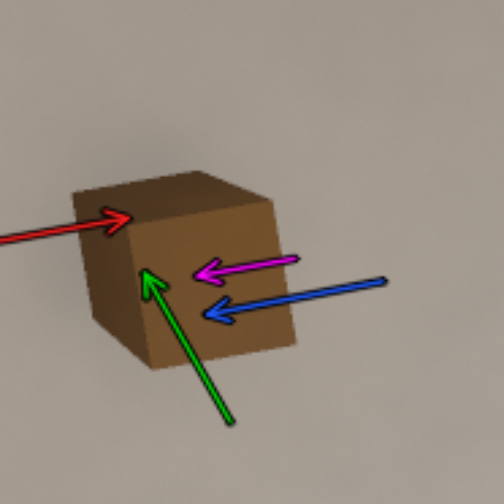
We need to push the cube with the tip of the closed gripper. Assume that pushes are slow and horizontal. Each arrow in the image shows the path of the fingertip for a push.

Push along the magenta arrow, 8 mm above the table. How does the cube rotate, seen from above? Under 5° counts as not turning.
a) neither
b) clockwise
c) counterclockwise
b
